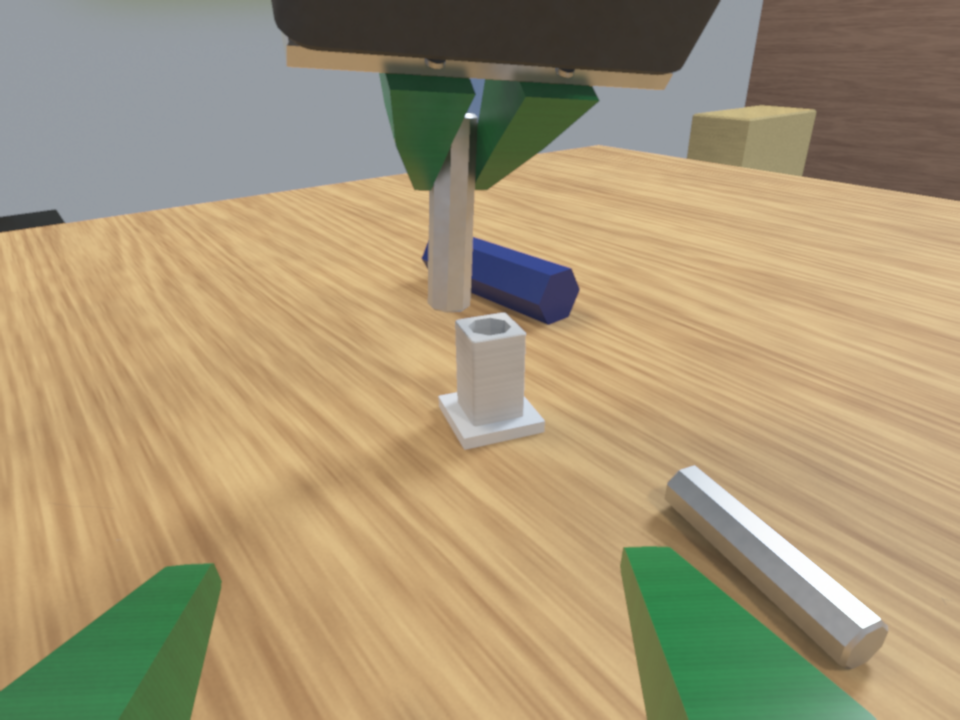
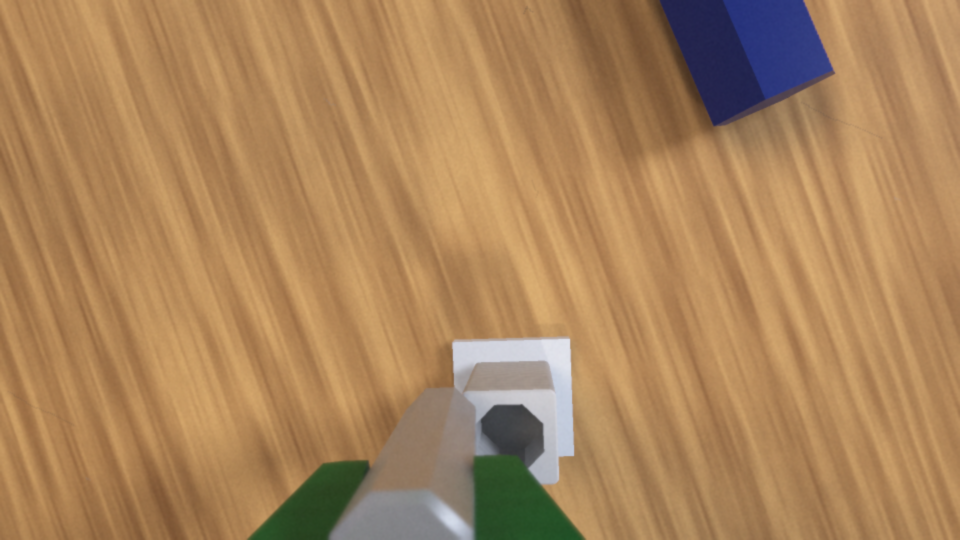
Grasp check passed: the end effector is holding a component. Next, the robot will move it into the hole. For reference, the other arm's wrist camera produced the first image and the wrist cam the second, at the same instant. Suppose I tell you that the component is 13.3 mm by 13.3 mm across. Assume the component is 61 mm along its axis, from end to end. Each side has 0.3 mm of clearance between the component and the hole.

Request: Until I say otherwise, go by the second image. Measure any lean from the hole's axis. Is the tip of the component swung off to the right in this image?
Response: No.

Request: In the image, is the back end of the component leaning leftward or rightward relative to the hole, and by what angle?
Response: Rightward, 3°

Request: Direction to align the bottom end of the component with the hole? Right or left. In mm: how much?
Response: 13.8 mm right

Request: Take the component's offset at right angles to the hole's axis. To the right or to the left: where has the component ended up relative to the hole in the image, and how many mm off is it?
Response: To the left, 13.8 mm

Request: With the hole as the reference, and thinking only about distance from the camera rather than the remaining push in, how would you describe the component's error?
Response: Closer to the camera than the target

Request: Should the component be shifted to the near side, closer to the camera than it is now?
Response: No

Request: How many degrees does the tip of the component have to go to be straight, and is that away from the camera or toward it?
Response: 5°, toward the camera

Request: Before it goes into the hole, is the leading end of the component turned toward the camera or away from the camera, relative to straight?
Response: away

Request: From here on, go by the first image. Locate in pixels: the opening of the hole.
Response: (489, 326)

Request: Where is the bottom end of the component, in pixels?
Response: (448, 307)

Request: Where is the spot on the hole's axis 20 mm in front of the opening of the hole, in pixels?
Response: (489, 270)

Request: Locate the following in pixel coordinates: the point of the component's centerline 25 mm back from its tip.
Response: (450, 233)

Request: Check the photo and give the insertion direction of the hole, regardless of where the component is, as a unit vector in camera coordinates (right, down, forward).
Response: [0.01, 0.89, 0.46]

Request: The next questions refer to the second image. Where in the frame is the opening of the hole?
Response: (509, 438)

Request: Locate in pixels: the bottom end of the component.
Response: (441, 421)

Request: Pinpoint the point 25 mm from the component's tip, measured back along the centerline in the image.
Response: (431, 457)

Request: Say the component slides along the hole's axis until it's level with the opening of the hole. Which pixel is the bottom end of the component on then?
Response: (446, 412)

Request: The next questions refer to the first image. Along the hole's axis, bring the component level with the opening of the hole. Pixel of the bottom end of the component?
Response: (449, 325)
